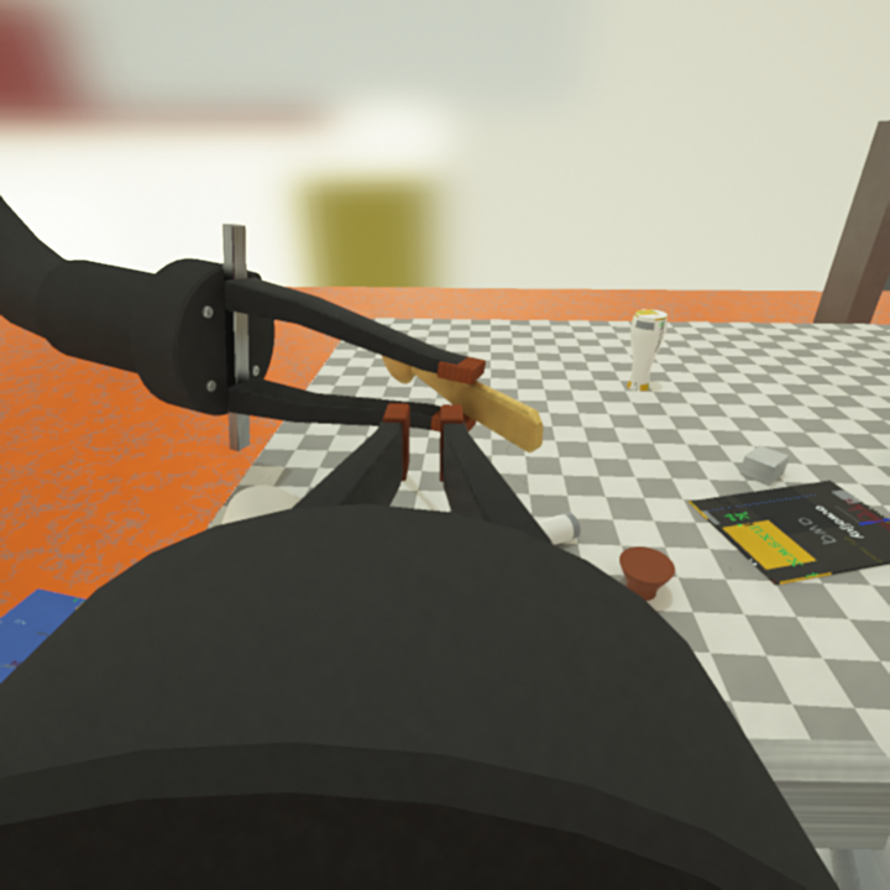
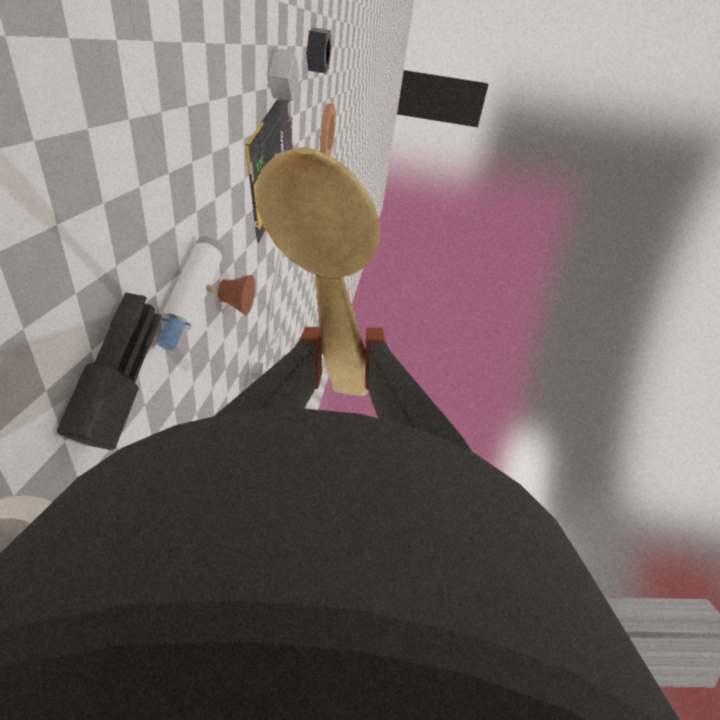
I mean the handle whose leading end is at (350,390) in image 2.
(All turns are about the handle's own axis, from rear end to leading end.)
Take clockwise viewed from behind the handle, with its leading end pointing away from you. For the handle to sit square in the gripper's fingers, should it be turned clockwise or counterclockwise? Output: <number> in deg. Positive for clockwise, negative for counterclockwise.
-9
